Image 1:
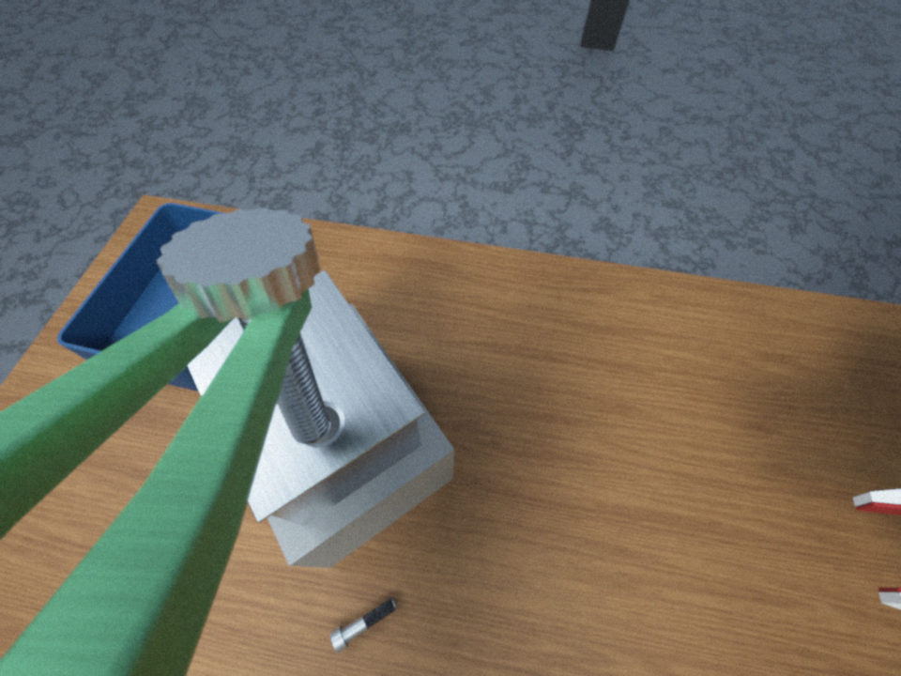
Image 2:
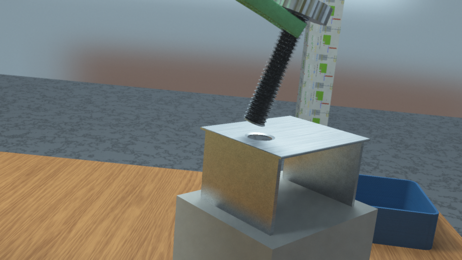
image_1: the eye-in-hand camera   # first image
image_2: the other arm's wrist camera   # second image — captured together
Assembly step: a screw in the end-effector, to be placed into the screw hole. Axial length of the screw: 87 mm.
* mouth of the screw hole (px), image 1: (320, 423)
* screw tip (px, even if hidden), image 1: (311, 428)
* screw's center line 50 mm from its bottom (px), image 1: (276, 340)
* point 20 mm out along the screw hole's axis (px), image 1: (306, 407)
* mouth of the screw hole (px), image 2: (259, 136)
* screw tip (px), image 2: (253, 122)
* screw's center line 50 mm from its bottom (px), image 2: (282, 52)
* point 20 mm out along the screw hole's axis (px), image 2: (262, 107)
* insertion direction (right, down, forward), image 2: [-0.08, 0.97, 0.24]
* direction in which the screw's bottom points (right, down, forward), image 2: [-0.37, 0.91, 0.19]
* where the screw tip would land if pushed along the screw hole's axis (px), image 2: (252, 135)
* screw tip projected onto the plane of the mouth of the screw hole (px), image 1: (317, 435)
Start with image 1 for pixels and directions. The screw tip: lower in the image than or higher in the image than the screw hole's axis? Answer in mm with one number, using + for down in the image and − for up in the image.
+5.1
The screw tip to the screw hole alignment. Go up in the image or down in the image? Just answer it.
up
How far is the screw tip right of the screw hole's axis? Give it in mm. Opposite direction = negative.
-0.3
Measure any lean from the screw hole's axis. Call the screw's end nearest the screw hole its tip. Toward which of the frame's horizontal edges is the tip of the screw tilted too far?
Toward the bottom edge
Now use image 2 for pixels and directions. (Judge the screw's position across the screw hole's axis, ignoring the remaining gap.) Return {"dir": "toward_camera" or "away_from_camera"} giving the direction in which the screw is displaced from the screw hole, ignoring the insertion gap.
{"dir": "toward_camera"}
